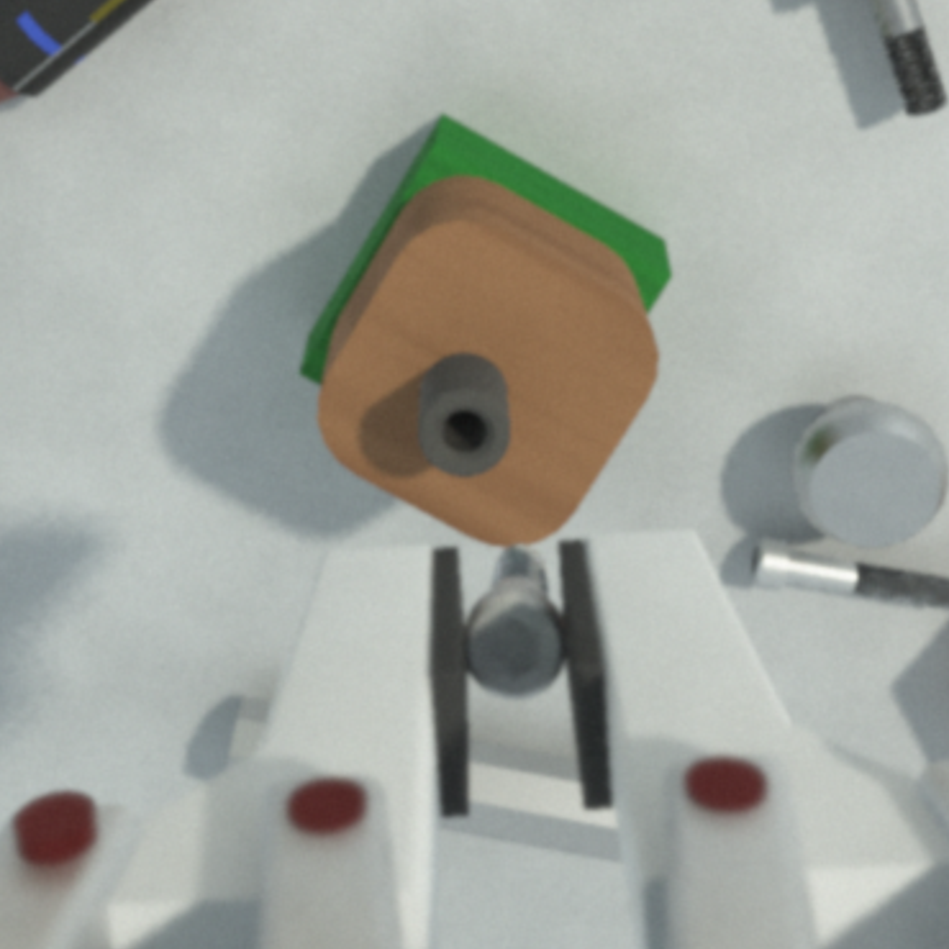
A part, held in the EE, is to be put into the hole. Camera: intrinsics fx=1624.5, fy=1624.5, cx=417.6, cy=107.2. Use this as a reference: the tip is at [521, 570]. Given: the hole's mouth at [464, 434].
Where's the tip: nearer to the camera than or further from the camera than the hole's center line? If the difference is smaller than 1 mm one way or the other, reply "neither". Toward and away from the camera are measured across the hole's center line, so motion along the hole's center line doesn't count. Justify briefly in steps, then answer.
Tip at [521, 570], hole at [464, 434]
Gap along the axis ≈ 36.4 mm
Pushed straight in, it lands at [509, 421]
Its miss has a component of 11.2 px nearer to the camera
Scale that way ≈ 8.29 px/mm
Offset = 11.2 / 8.29 = 1.4 mm
Answer: nearer
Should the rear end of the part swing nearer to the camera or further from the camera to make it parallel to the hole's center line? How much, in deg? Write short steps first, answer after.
If it were straight, the part would be seen about 27° from end-on
It's seen about 11° from end-on
Its rear end leans 27 - 11 = 16° nearer to the camera, so its tip points further from the camera
Answer: 16 degrees further
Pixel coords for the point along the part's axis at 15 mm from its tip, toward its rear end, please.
[518, 605]
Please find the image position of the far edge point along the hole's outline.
[465, 456]
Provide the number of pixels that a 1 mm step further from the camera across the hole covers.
8.3
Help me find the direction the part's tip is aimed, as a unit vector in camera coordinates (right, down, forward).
[0.08, 0.09, 0.99]
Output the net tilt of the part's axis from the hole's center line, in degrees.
16
